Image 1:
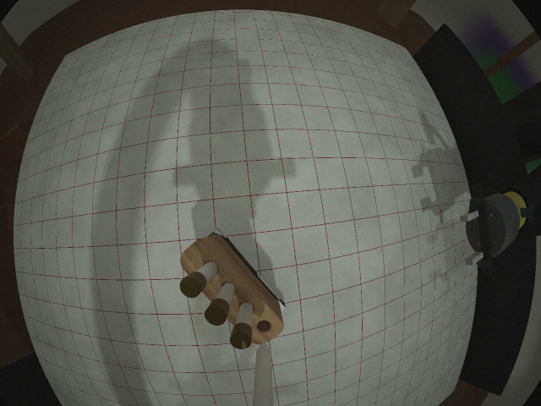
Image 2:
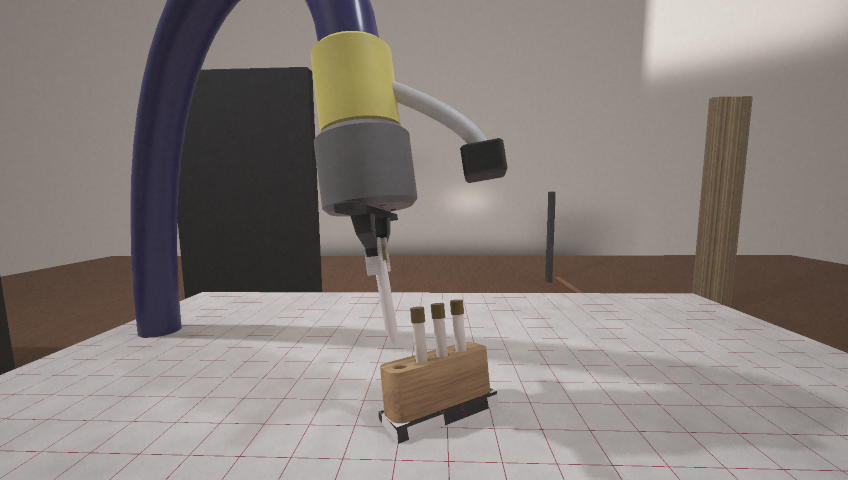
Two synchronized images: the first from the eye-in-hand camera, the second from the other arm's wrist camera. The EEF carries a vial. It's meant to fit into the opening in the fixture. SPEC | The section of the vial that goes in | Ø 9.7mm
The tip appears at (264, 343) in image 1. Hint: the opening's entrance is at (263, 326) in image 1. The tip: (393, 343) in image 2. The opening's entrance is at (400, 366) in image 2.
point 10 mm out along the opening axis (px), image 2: (399, 353)
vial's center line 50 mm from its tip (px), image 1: (262, 402)
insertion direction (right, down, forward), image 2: [0.09, 1.00, -0.01]
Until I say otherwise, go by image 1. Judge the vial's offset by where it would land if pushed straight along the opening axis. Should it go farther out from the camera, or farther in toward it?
Farther in toward the camera, 3.6 mm.
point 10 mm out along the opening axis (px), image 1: (263, 333)
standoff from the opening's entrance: 18.5 mm
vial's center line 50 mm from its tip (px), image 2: (383, 280)
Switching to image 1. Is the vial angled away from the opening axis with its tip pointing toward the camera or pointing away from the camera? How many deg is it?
toward, 5°
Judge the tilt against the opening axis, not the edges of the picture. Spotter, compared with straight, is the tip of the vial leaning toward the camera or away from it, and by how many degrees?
Toward the camera, 5°
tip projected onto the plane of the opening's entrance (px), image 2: (395, 366)
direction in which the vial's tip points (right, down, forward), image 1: [0.01, -0.03, 1.00]
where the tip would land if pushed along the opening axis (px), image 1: (263, 330)
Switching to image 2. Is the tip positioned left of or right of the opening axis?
left
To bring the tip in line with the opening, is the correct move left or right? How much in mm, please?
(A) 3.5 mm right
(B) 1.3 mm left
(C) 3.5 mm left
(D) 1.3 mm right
A
